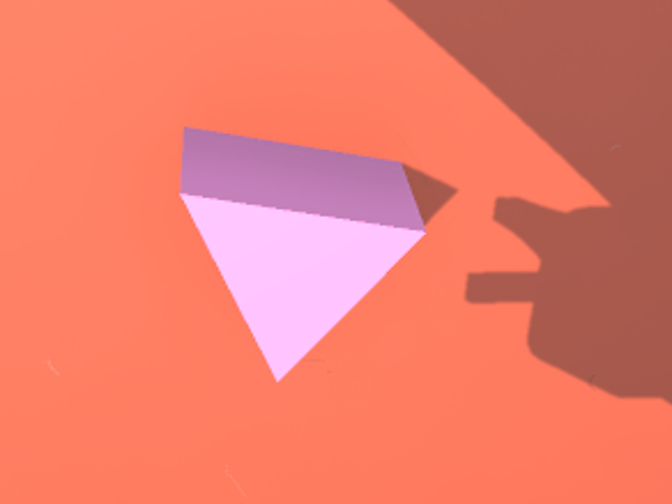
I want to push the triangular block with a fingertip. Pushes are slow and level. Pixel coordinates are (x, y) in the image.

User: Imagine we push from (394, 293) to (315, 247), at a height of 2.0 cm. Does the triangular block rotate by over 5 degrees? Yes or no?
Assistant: No
